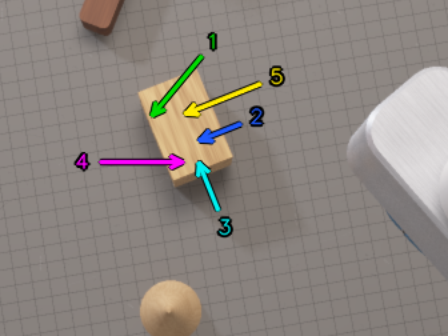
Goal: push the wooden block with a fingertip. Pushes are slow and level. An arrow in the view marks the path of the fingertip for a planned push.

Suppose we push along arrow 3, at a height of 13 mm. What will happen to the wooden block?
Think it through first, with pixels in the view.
The push goes from [217, 209] to [199, 163].
In the view, it goes mostly up.
The center of mass is at [185, 129].
The push's line passes through the center of mass.
Pushing up, through the center of mass, slides it with almost no turn.
Answer: It slides along with almost no turn.
